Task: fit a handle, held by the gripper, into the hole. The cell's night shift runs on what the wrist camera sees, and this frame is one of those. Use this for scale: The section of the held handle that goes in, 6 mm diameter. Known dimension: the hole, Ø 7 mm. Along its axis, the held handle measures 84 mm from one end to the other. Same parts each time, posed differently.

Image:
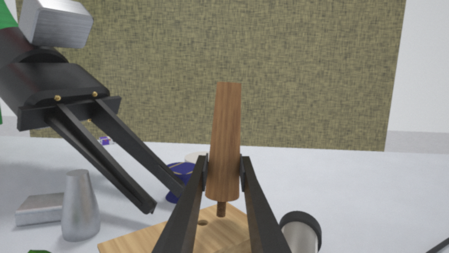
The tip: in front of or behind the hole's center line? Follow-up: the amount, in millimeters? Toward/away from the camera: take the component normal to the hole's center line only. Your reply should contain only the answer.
1.5 mm in front

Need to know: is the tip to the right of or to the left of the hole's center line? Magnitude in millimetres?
11.5 mm right

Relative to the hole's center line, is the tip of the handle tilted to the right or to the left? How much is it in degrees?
2.1 degrees left
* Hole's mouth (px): x=202, y=222

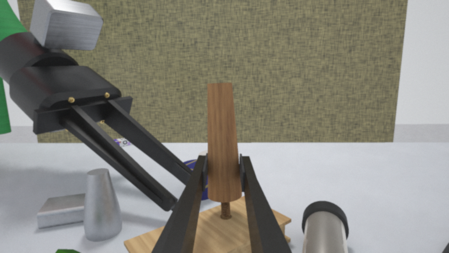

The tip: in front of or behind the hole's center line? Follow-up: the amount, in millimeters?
1.4 mm behind

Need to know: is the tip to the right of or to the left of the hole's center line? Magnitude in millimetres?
0.0 mm

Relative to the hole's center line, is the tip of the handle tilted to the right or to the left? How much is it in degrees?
1.8 degrees right
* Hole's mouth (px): x=225, y=216

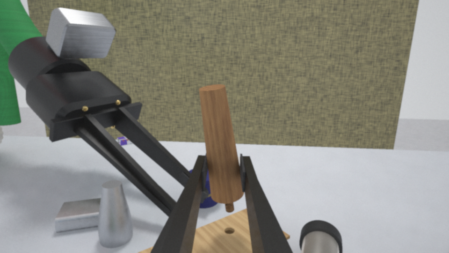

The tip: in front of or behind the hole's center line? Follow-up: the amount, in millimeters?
1.4 mm in front

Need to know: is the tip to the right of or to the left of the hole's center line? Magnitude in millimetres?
0.1 mm right

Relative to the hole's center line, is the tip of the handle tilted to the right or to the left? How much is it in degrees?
8.1 degrees right
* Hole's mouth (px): x=229, y=230

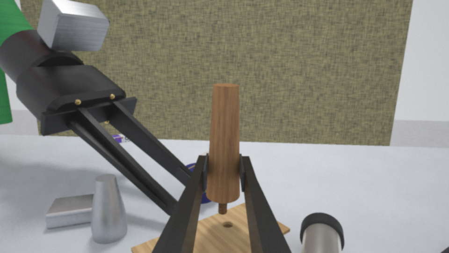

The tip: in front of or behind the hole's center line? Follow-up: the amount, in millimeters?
0.2 mm in front

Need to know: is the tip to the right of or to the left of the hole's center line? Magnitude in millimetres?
3.6 mm left

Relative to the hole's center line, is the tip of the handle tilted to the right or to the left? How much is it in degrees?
0.5 degrees left
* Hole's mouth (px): x=227, y=224

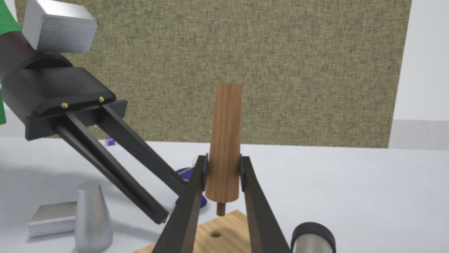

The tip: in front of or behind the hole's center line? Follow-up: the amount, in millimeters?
3.5 mm behind

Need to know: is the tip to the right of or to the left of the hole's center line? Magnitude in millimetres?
2.9 mm right

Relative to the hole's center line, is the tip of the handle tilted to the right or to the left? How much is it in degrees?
2.8 degrees left
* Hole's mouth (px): x=215, y=233

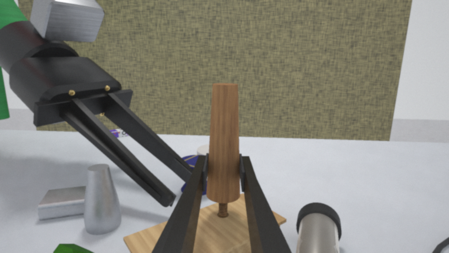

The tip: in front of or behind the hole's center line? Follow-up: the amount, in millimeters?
0.0 mm

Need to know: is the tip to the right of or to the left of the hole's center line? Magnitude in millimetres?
0.0 mm

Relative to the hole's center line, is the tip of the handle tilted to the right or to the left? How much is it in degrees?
0.0 degrees
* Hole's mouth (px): x=222, y=214

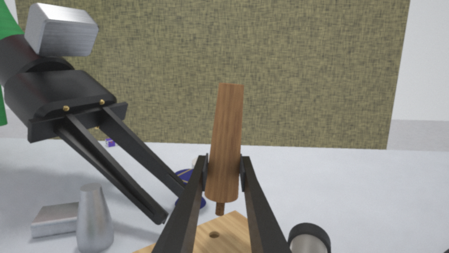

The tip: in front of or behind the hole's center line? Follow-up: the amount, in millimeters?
0.3 mm behind

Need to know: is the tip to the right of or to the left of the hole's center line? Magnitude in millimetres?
3.3 mm right

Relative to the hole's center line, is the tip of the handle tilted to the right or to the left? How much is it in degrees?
4.1 degrees left
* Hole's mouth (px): x=214, y=234

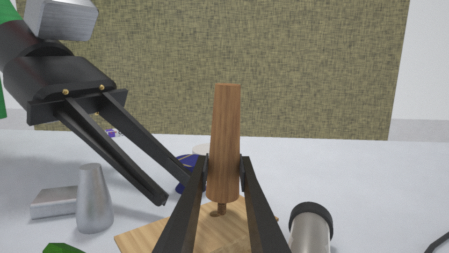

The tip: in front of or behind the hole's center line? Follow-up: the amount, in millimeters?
0.5 mm behind

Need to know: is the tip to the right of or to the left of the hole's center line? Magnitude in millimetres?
4.2 mm right

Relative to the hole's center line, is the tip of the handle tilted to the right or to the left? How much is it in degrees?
1.7 degrees left
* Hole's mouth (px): x=215, y=213
